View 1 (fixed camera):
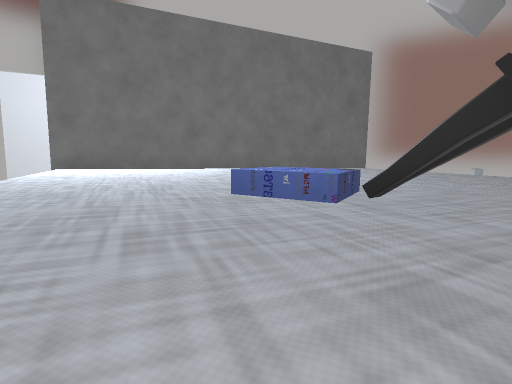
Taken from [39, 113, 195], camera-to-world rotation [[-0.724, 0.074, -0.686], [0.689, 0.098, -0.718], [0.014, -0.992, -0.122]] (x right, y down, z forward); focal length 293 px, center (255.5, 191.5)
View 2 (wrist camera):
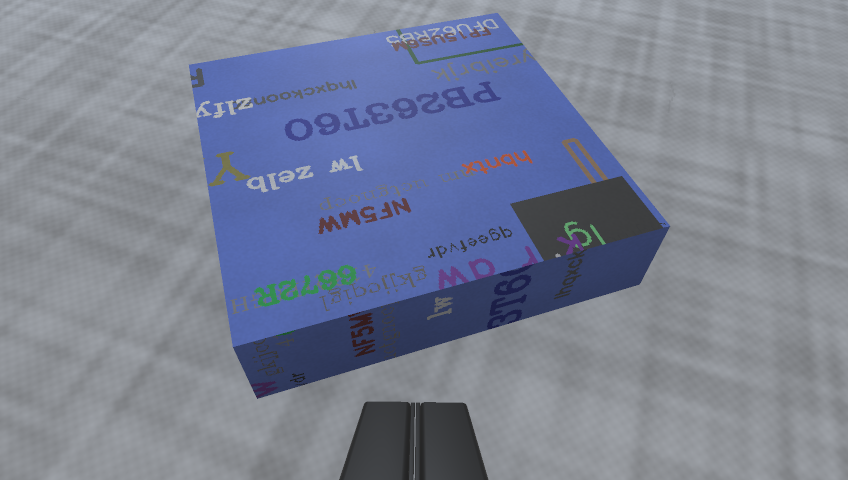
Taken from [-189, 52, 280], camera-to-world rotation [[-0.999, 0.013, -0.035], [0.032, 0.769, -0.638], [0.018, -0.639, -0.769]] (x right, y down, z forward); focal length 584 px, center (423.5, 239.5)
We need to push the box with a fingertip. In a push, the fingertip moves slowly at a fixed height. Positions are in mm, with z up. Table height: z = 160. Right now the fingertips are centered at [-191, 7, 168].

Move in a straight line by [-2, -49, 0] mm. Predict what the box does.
It slides along with almost no turn.

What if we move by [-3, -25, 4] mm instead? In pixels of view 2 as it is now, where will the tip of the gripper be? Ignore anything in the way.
[427, 311]
